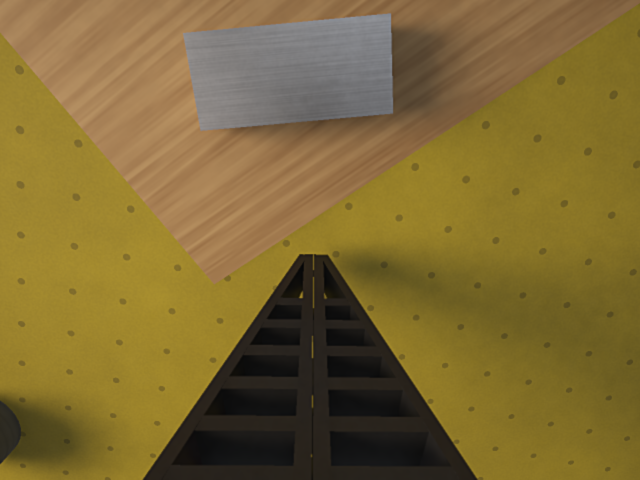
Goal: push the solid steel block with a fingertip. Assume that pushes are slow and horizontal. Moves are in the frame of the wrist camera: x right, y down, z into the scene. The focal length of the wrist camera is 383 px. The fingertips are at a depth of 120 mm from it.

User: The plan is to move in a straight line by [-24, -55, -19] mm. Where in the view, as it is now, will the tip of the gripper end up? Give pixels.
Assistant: [222, 63]

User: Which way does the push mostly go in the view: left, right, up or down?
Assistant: up

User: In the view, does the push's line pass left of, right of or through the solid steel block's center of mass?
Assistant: Left of it

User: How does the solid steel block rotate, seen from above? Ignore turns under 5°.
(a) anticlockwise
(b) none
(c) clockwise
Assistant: c
